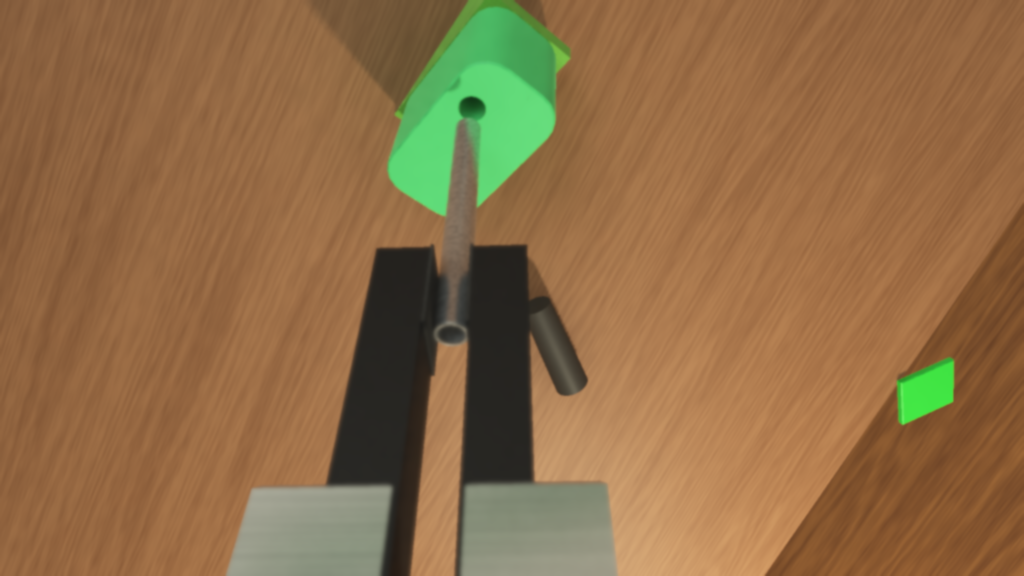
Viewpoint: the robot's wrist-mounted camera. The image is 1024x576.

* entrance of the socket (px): (472, 108)
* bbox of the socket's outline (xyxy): [458, 96, 486, 121]
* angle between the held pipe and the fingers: 0°
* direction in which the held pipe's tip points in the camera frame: [0.00, -0.71, 0.71]
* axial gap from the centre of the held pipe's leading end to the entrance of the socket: 10.4 mm
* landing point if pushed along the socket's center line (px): (471, 110)
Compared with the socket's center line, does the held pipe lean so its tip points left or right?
left
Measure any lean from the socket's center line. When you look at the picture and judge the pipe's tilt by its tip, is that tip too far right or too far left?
The tip is too far left.
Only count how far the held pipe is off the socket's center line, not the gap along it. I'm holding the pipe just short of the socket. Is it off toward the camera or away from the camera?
It's off away from the camera.
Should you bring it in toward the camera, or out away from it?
In toward the camera
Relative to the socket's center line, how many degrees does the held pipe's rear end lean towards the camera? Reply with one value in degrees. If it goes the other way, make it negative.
1
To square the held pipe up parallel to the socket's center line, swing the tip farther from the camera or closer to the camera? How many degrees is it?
closer, 1°
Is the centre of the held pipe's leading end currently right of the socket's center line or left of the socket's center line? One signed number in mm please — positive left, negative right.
0.0
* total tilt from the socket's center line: 3°
